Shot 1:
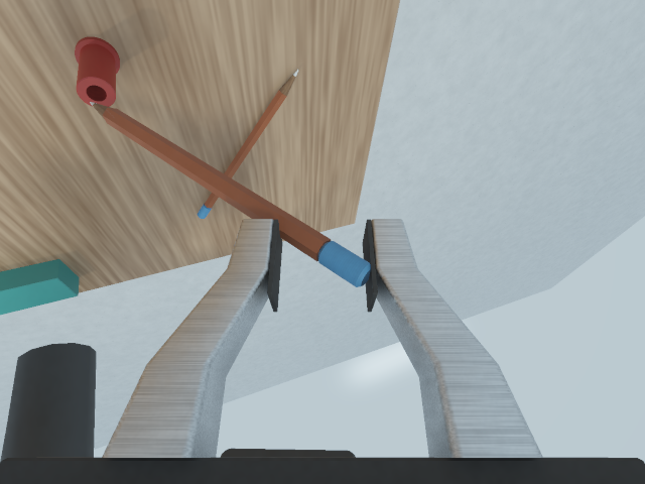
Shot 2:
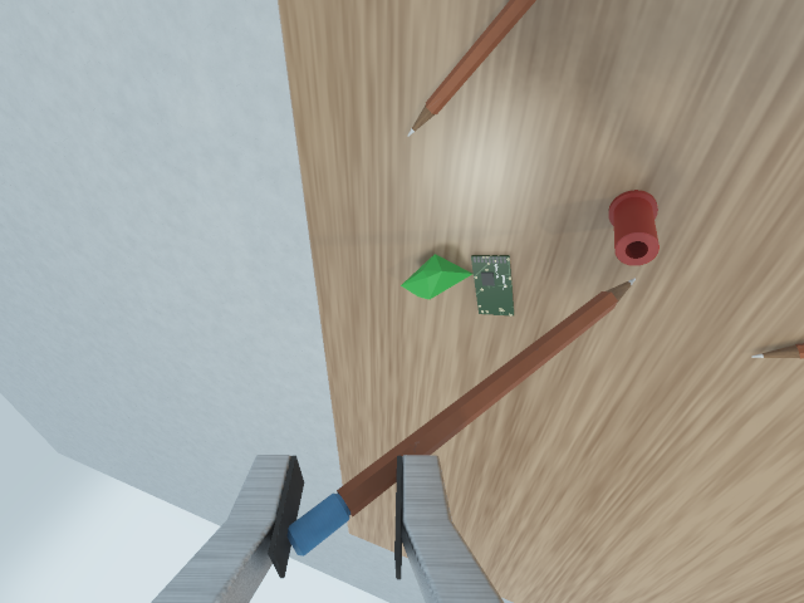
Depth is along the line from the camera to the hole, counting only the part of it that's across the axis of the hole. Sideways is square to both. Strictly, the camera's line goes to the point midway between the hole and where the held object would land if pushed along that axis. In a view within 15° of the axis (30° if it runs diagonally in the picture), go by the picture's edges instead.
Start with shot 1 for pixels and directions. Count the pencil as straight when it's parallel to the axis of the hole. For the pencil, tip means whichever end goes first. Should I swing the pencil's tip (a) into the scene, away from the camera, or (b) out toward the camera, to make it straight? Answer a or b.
b

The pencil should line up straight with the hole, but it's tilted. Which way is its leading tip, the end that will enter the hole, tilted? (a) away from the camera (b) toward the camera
a

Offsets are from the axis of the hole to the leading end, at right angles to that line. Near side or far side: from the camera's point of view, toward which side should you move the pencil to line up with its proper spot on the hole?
Far side

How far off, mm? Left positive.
2.0 mm

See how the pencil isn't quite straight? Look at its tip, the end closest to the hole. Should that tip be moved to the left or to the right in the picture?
Right

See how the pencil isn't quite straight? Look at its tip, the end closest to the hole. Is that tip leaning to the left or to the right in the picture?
Left

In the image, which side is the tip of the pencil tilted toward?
Left
